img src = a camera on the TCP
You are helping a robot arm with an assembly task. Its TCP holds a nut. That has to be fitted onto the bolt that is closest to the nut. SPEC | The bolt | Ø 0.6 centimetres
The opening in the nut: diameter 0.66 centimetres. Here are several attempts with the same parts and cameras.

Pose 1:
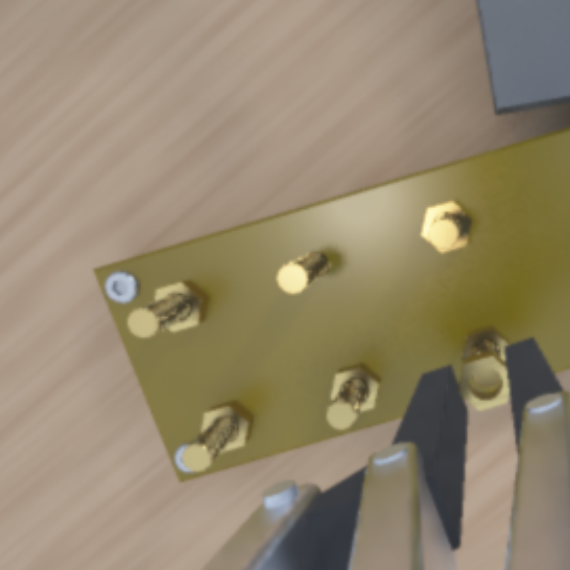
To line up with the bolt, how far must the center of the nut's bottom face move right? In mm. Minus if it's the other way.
0.2
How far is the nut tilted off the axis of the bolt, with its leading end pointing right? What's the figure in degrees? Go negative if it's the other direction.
0.0
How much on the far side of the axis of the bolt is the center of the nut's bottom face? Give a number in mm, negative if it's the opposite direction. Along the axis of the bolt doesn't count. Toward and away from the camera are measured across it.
0.1
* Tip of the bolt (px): [486, 373]

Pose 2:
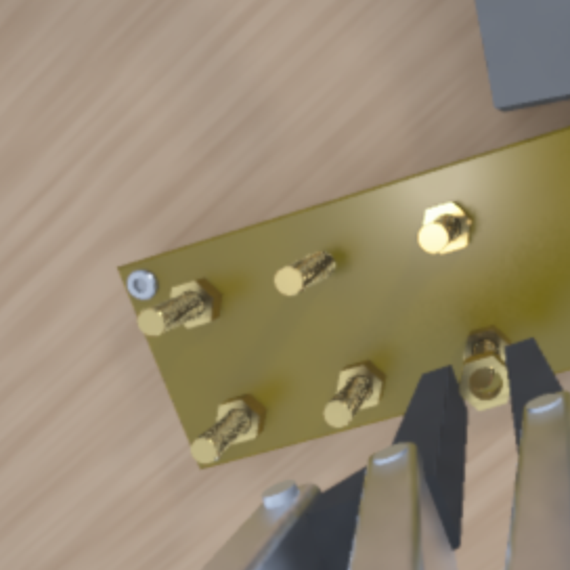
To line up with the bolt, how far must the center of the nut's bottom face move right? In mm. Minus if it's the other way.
-1.5
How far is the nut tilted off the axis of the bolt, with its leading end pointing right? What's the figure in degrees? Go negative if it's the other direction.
-5.1
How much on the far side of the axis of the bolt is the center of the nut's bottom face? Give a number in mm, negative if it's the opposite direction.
-1.3
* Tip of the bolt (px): [477, 376]

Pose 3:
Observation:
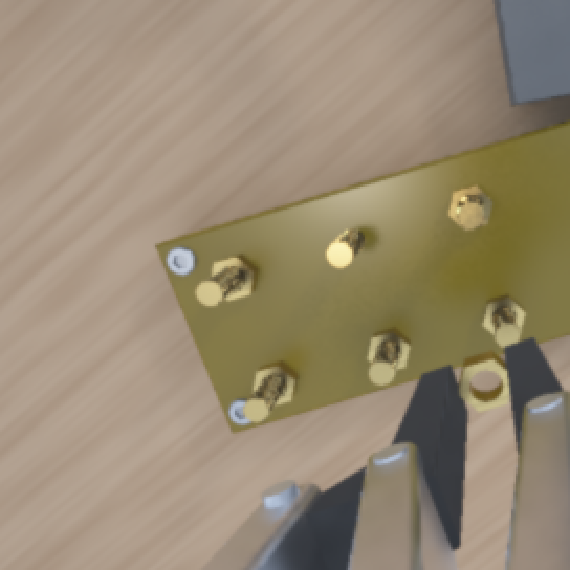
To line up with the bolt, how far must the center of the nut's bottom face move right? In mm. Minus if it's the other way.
5.7
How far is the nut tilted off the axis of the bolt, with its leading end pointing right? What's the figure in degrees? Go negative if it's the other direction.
-0.1
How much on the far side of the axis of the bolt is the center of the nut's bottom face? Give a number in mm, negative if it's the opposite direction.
0.0
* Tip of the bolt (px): [507, 336]

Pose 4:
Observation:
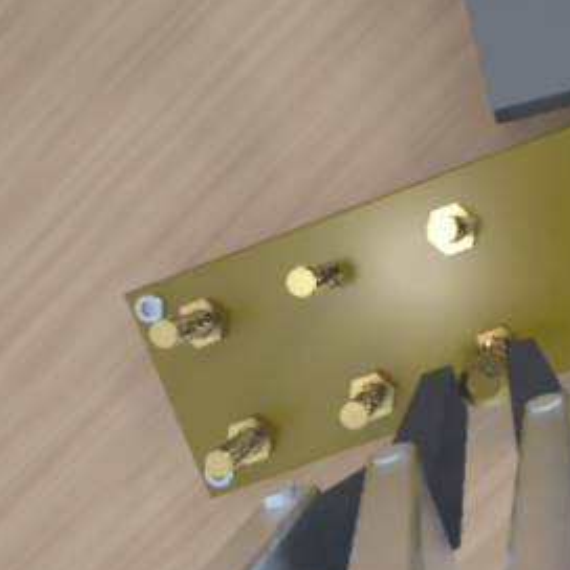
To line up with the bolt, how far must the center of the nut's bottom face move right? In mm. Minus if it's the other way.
1.1
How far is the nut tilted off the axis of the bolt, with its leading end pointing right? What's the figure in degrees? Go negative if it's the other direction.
0.9
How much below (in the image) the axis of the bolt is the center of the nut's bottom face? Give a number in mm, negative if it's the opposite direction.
1.7
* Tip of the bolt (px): [493, 365]

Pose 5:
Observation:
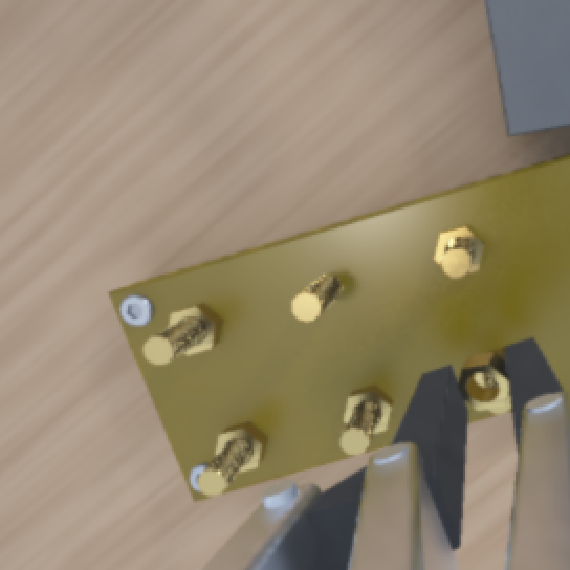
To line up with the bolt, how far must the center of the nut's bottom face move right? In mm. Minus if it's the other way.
1.8
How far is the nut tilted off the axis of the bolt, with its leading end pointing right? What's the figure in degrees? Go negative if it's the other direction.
14.0
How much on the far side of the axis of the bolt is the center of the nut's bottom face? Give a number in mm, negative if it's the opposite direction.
-6.1
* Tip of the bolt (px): [498, 400]

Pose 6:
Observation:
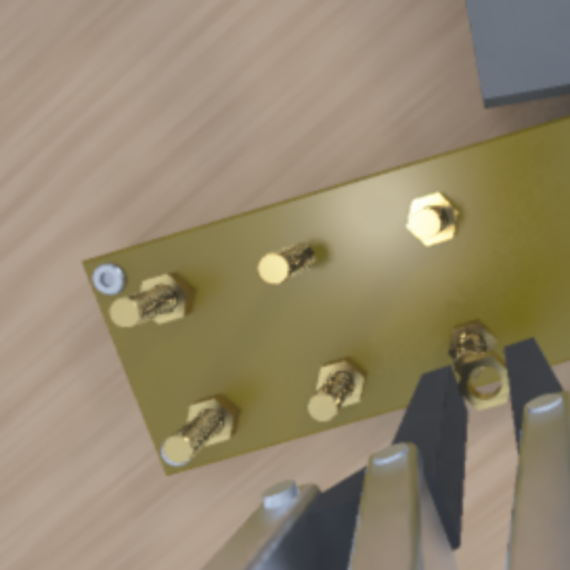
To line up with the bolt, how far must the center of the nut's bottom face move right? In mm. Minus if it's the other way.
-3.4
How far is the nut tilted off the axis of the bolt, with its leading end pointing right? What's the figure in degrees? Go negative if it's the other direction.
1.5
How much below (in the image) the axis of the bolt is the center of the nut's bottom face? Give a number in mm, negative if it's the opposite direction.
2.1
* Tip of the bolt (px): [468, 365]

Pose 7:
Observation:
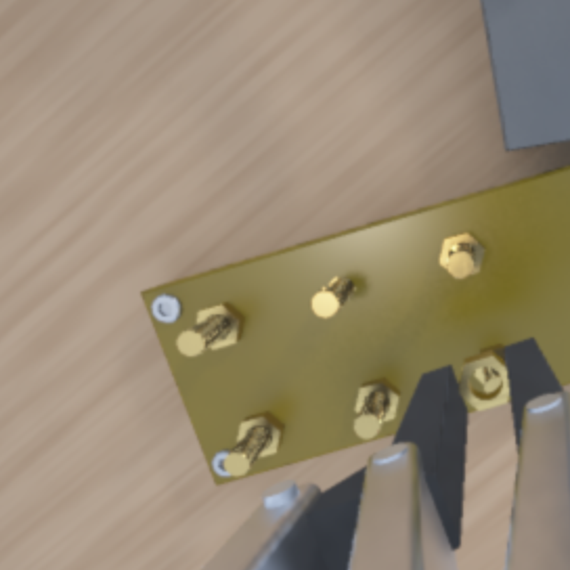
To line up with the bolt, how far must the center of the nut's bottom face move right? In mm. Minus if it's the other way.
2.4
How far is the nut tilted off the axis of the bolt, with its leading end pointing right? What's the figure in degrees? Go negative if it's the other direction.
0.0
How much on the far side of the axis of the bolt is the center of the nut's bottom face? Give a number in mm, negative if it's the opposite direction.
-8.0
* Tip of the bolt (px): [497, 389]

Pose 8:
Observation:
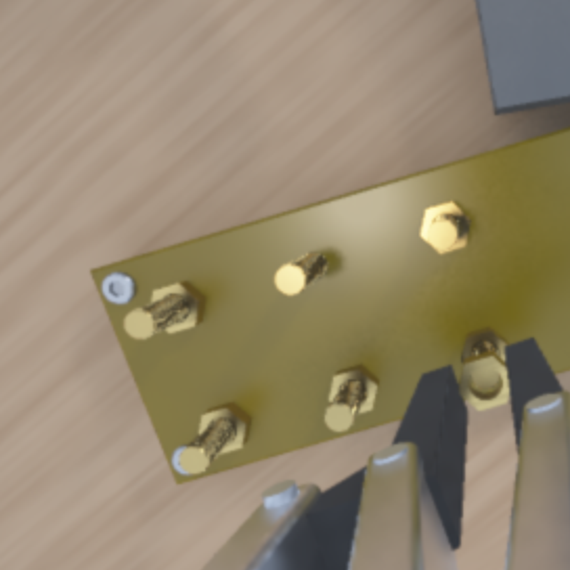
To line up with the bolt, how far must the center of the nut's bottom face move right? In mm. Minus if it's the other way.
0.0
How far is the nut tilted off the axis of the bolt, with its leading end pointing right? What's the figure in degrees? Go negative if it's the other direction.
0.0
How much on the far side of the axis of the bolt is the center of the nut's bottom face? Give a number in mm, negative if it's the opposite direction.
0.0
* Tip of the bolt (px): [485, 375]
